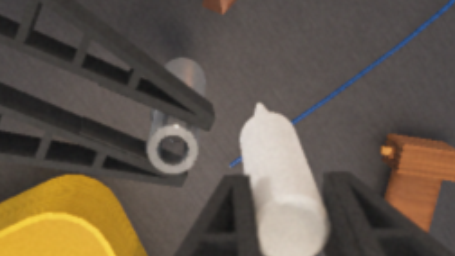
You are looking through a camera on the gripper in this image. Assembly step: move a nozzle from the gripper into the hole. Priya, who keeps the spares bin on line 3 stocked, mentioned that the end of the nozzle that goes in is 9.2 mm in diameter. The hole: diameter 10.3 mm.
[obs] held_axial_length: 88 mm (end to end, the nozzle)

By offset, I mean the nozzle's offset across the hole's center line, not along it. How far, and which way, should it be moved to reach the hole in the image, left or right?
27.0 mm left

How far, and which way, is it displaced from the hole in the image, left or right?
27.0 mm right

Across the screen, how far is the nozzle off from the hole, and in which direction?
27.0 mm to the right

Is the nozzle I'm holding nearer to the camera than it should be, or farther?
It's nearer than it should be.

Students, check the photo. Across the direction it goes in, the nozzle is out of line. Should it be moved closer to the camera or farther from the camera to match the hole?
Farther

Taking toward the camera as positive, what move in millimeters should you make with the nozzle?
-15.2 mm
